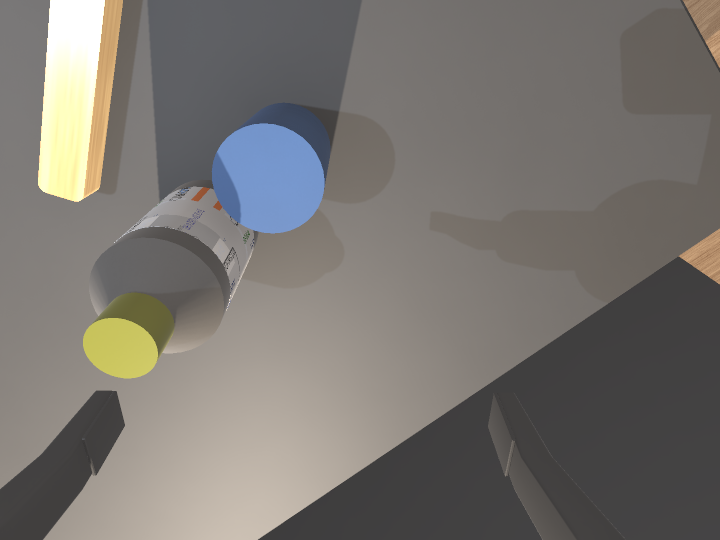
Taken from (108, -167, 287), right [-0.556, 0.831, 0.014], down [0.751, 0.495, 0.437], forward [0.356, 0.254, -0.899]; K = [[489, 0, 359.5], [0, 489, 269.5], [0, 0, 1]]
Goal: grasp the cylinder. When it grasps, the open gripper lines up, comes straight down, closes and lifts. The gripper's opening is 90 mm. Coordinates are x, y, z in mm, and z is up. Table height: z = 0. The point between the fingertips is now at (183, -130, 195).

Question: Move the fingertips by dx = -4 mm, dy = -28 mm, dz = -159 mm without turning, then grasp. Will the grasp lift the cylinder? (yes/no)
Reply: yes

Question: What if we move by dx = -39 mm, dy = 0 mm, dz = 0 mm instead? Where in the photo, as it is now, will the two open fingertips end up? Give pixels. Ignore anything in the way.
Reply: (190, 290) and (606, 293)

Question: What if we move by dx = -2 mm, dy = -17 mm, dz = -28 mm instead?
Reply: (107, 309) and (423, 311)

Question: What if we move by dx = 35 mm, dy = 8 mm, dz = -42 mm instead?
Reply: (155, 399) and (413, 400)

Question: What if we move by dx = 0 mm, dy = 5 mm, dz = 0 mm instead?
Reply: (142, 417) and (507, 418)

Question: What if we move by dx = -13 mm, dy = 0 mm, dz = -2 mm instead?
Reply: (147, 368) and (524, 370)

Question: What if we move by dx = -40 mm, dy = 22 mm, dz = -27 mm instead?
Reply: (295, 278) and (619, 281)

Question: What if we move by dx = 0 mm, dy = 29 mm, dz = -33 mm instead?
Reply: (253, 375) and (534, 376)

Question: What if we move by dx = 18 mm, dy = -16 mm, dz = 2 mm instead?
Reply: (25, 435) and (394, 436)
